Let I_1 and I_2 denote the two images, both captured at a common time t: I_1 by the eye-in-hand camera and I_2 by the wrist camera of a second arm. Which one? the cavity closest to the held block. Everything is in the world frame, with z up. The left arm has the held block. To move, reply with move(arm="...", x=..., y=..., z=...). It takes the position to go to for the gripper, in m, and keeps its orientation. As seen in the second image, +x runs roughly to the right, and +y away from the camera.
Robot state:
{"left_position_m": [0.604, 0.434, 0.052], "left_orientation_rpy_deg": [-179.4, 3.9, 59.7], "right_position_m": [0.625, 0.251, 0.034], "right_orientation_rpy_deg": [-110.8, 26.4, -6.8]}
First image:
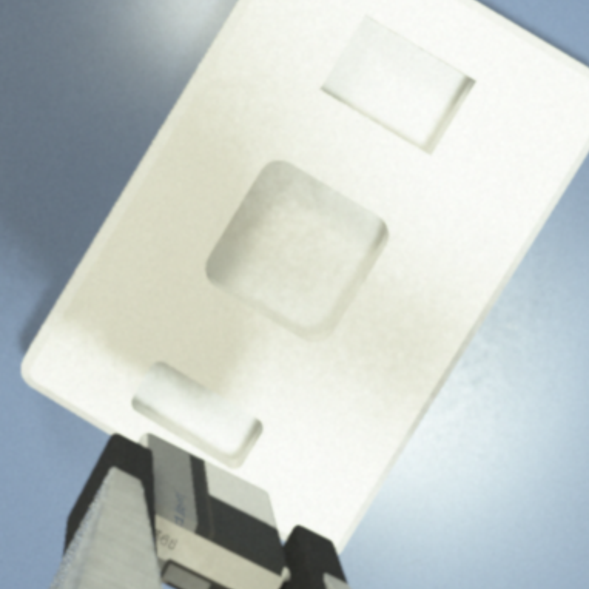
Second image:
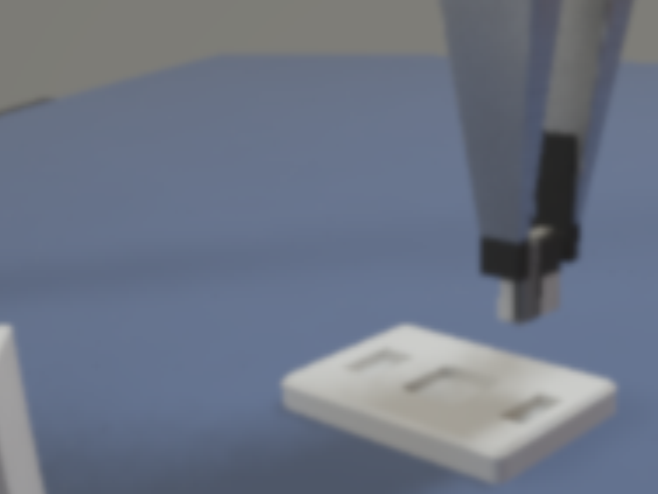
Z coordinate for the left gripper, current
0.052

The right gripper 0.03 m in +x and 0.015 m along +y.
move(arm="right", x=0.655, y=0.266, z=0.034)
